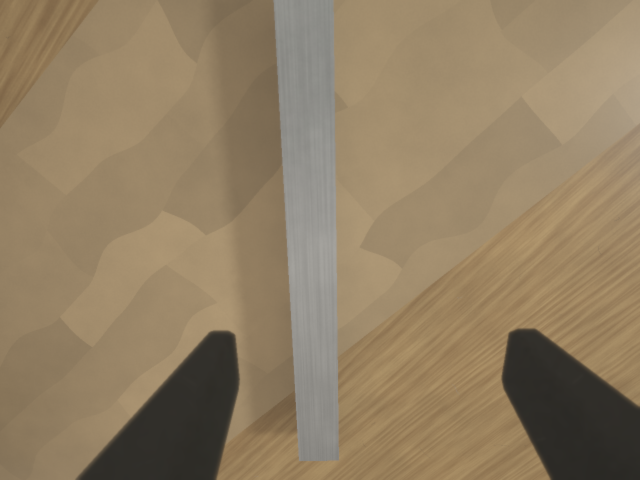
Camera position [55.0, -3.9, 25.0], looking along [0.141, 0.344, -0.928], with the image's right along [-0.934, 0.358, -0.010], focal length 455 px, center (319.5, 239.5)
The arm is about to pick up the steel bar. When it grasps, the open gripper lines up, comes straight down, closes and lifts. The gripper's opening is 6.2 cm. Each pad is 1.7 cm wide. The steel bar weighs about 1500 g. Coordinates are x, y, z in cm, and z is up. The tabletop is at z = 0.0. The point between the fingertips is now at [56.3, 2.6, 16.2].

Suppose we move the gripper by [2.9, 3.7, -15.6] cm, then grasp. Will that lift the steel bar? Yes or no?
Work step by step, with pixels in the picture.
Open fingertips: [266, 259] and [372, 258]
Their height above the table: 0.7 cm
Way in: clear.
The fingers overlap it by 2.1 cm from their tips.
Width at the pads: 2.5 cm
Once gripped, the pads press on it head-on.
Weight: about 1500 g
Center of mass: [313, 265], 0.0 cm horizontally from the middle of where it's gripped
The pads can hold that.
Answer: Yes

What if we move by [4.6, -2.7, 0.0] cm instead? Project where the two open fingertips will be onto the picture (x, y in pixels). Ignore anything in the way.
[5, 325] and [277, 323]

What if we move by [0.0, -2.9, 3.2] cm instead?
[114, 334] and [541, 331]
